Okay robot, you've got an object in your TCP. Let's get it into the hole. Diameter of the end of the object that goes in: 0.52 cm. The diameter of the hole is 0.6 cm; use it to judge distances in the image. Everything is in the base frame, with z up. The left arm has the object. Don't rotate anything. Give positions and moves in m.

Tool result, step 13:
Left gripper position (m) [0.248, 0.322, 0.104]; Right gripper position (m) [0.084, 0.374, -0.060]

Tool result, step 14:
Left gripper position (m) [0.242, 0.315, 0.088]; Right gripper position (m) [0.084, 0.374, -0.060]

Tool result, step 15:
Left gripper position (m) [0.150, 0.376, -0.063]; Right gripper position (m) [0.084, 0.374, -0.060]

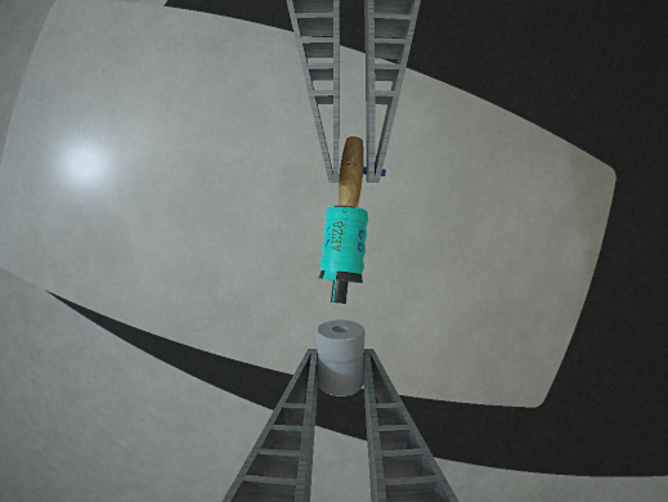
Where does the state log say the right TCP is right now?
[0.084, 0.374, -0.060]
